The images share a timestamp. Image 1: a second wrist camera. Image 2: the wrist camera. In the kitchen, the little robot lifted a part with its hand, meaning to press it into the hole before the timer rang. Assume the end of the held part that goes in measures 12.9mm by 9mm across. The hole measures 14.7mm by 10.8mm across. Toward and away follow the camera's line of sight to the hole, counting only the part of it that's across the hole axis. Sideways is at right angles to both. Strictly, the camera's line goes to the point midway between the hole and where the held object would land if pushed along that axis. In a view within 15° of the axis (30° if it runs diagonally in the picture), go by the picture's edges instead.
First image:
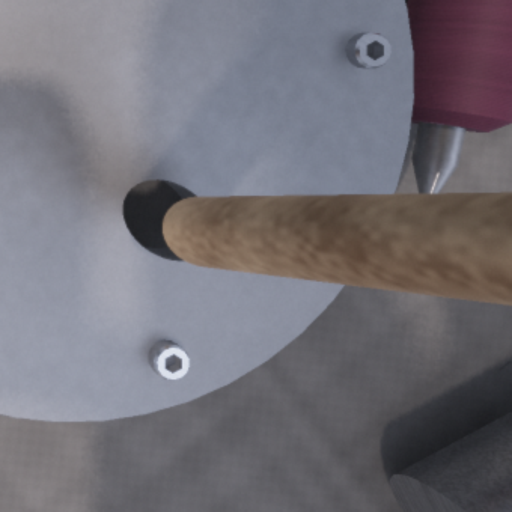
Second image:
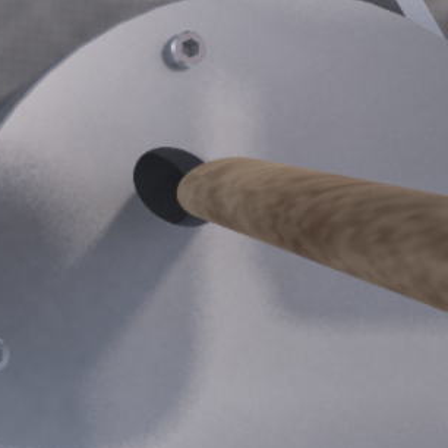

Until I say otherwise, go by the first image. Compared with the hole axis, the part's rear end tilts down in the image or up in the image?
up

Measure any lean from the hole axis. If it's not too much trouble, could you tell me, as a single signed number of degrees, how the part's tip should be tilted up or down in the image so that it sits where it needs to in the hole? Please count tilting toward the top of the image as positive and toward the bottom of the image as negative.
+18°

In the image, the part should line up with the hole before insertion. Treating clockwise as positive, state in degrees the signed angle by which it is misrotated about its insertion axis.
-33°

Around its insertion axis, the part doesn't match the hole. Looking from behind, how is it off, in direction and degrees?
Counter-clockwise by 33°

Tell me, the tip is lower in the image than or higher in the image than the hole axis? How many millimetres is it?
0.3 mm higher

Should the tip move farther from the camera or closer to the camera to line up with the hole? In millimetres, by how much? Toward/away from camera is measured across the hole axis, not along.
1.0 mm farther

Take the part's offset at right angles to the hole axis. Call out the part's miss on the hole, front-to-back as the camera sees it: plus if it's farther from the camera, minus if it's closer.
-1.0 mm

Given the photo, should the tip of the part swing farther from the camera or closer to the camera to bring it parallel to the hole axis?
farther

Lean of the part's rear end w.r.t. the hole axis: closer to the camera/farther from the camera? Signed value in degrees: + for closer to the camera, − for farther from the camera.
-3
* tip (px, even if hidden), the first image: (199, 231)
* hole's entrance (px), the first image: (168, 220)
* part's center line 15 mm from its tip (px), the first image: (325, 238)
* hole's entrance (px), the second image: (178, 186)
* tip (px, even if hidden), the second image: (225, 188)
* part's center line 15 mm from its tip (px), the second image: (324, 216)
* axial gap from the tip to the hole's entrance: 6.8 mm
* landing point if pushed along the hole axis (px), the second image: (183, 191)
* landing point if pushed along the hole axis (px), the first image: (163, 215)

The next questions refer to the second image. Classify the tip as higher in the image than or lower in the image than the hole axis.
lower

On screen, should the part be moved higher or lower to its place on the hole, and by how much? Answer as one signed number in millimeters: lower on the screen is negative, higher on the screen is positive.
+0.7 mm

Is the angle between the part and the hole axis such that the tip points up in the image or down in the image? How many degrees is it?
15° up

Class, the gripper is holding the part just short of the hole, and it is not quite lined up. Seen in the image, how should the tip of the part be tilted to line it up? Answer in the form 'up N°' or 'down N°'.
down 15°
